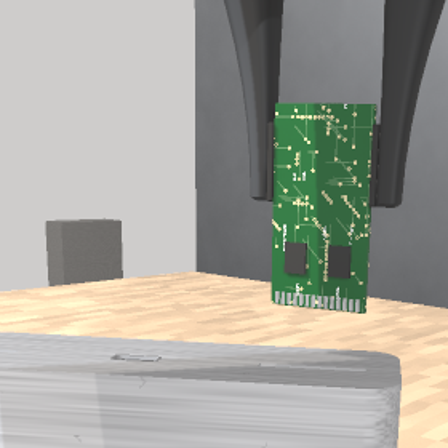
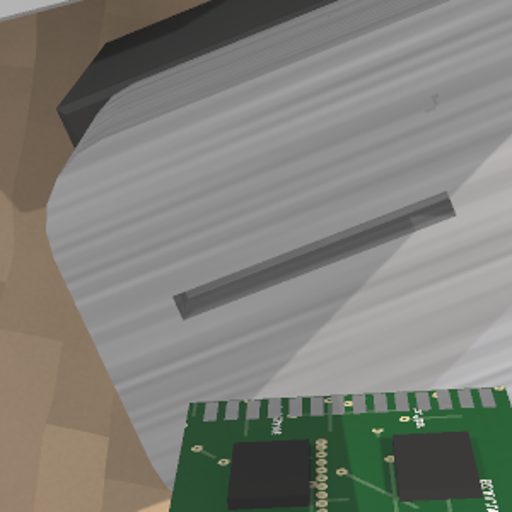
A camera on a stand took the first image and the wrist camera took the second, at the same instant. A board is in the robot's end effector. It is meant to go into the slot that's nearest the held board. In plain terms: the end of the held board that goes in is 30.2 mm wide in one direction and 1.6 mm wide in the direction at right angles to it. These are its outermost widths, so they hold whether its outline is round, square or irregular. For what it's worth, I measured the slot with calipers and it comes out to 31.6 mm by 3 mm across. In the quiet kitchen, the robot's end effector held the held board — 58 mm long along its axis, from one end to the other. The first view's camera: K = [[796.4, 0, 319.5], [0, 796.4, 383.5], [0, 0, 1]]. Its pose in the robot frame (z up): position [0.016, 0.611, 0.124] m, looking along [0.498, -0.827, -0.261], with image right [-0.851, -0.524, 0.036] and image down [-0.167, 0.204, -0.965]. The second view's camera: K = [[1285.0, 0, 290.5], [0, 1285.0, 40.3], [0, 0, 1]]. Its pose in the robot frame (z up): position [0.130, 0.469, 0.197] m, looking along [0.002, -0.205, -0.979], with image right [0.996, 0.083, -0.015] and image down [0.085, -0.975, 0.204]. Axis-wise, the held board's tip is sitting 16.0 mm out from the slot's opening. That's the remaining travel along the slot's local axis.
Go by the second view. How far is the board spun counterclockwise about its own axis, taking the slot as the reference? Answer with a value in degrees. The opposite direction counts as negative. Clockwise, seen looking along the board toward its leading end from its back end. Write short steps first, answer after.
Across its leading end, its midline runs from (190, 409) to (505, 393)
Matched to the slot, that would run from (202, 455) to (495, 346)
So it's rolled about 19° clockwise
Answer: -19
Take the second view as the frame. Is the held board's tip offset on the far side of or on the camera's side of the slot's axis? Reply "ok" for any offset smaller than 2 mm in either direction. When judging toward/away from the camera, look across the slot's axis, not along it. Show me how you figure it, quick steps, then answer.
The second view: leading end at (347, 401), slot at (313, 256)
The first view: leading end at (317, 308), slot at (312, 367)
Let g be the gap along the axis, d the offset away from the second view's camera, and s the offset to the right in the second view
s ≈ 2.9 mm
In the second view it looks 13.7 mm out along the axis: 0.36 g + 0.93 d - 0.03 s = 13.7
In the first view it looks 17.7 mm out along the axis: 0.97 g + 0.22 d + 0.1 s = 17.7
Solving: g = 16.0 mm, d = 8.6 mm
Answer: Far side
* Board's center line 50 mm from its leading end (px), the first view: (323, 133)
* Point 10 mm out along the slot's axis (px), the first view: (313, 334)
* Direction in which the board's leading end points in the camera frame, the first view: [-0.04, 0.96, 0.26]
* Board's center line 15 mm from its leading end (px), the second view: (352, 486)
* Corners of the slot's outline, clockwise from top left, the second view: (172, 296), (446, 190), (456, 215), (183, 320)
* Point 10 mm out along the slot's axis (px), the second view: (313, 293)
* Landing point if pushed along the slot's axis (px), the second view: (343, 330)
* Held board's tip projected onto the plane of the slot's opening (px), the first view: (315, 360)
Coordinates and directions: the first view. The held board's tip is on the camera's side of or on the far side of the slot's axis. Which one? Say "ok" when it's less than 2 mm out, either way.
Far side
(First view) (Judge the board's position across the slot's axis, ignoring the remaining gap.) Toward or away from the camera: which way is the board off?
Away from the camera
